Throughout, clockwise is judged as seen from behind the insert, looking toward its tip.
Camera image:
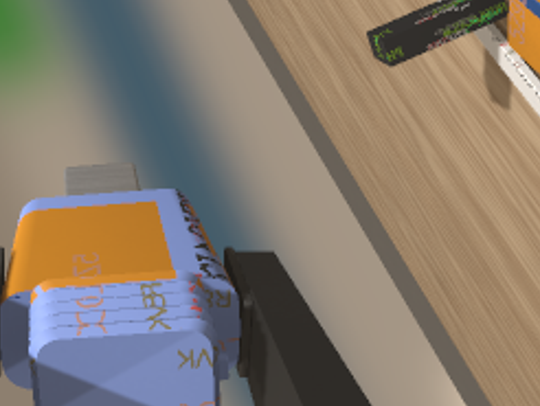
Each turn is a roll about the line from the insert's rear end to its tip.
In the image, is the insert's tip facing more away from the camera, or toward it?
Away
